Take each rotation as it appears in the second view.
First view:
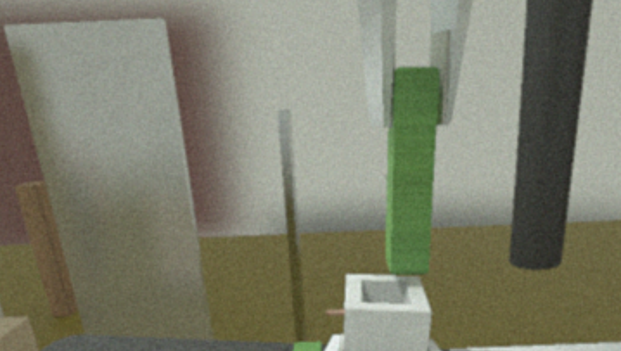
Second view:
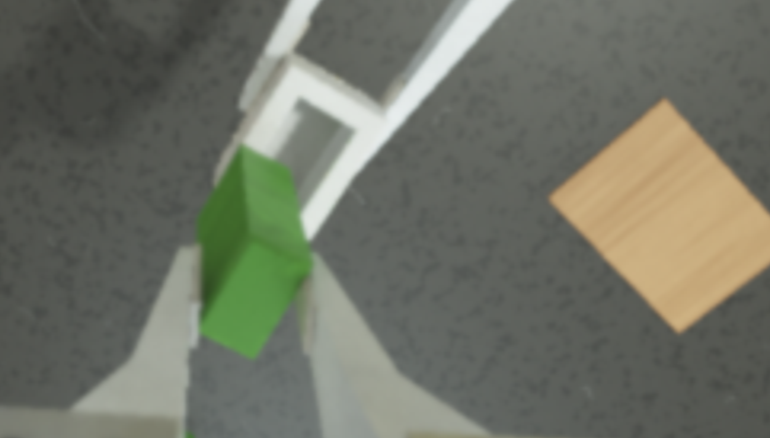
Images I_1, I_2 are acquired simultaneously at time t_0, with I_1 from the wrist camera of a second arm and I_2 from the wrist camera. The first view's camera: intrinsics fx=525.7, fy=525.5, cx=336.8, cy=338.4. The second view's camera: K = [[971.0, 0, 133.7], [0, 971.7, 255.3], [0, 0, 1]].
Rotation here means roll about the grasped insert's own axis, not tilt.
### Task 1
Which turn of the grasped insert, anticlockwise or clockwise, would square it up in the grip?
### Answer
Anticlockwise
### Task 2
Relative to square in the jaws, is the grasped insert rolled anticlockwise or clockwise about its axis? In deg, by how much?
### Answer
Clockwise, 26 deg
